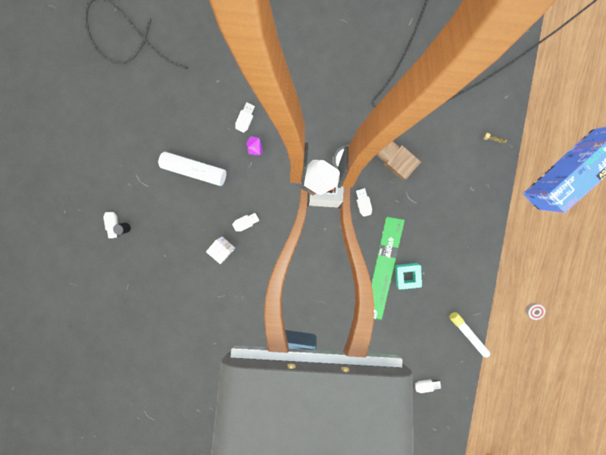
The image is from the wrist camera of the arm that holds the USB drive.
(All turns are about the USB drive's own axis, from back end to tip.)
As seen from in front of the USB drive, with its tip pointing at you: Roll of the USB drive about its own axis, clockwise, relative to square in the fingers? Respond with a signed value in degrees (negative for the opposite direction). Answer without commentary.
-24
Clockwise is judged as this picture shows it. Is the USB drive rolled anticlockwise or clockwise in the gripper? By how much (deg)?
clockwise, 24°
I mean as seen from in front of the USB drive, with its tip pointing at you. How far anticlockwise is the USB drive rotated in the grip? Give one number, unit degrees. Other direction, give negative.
24
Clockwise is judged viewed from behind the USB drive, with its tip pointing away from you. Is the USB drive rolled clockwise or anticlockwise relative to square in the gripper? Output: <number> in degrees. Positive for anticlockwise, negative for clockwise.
-24
